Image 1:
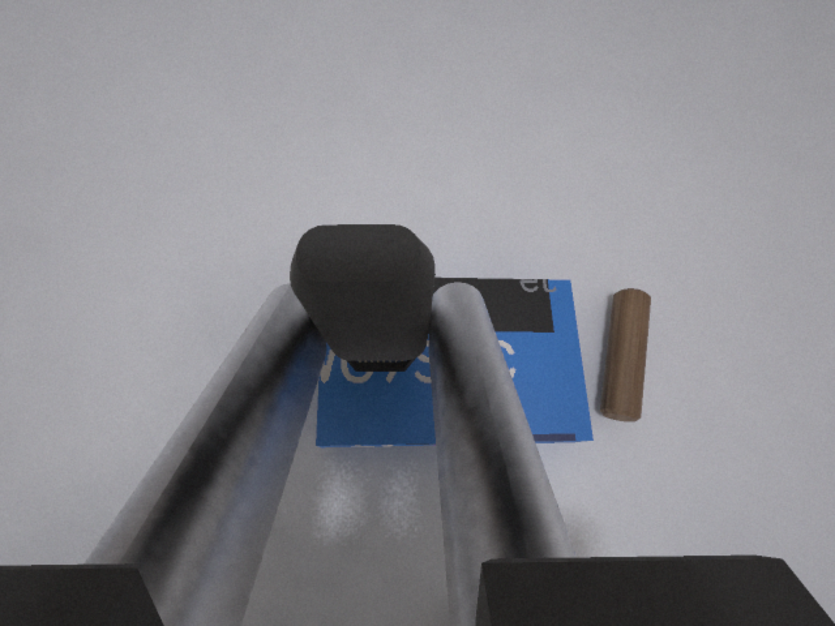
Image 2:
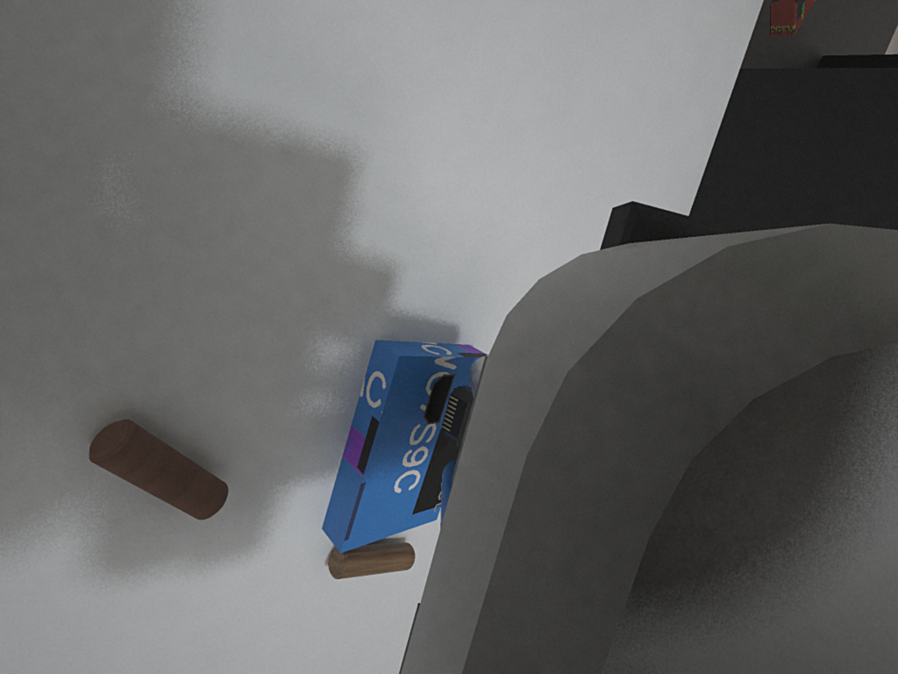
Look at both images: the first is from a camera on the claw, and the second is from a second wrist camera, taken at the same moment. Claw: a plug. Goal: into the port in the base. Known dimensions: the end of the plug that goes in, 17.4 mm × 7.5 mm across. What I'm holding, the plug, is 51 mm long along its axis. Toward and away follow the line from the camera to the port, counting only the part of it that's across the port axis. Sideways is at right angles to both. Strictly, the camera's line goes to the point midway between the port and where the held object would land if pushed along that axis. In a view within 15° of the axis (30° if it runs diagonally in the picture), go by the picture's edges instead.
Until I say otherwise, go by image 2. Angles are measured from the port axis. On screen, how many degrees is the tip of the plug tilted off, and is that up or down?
5°, down
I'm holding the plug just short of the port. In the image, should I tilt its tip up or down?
Up
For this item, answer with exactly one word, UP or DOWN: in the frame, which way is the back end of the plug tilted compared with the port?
UP
